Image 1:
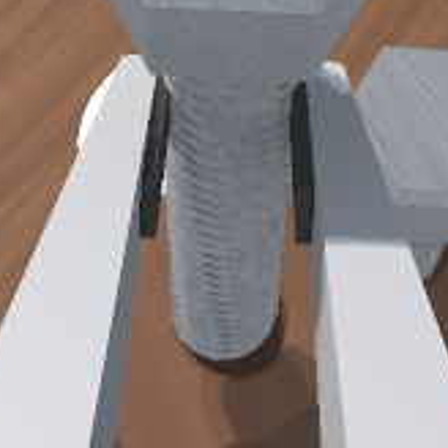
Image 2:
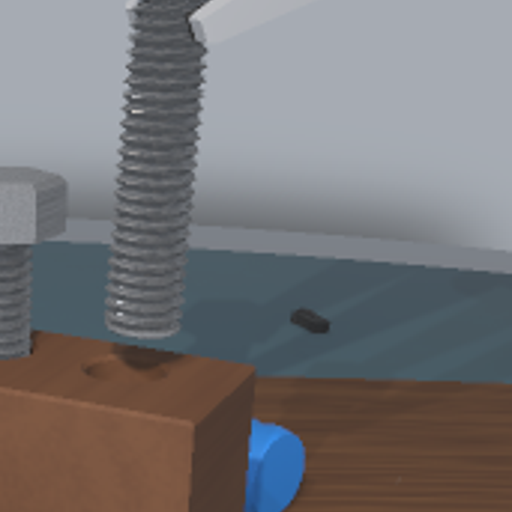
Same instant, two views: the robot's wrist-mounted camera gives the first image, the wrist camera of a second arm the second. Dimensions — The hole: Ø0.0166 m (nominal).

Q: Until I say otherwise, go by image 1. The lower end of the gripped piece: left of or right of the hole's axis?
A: Left

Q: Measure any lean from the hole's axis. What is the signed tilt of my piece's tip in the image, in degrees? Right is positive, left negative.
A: 3°

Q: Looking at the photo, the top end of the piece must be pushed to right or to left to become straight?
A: right

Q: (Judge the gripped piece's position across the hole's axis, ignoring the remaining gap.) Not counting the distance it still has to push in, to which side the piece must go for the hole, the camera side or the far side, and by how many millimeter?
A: To the far side, 2.2 mm.
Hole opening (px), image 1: [235, 317]
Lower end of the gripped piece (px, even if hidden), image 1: [223, 306]
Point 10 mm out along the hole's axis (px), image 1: [239, 291]
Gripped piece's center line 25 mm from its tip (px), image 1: [226, 232]
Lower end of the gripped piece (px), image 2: [142, 327]
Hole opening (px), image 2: [125, 368]
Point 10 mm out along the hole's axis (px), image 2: [128, 321]
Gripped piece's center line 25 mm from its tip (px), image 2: [152, 207]
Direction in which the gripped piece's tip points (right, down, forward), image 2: [-0.11, 0.88, 0.46]
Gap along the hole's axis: 9.0 mm
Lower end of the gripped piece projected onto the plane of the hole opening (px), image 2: [140, 369]
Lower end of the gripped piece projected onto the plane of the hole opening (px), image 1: [220, 329]

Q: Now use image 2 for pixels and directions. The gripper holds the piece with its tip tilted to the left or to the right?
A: The tip is tilted to the left.

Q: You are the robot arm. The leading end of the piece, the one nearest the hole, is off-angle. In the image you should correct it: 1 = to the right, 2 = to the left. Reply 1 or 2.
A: 1
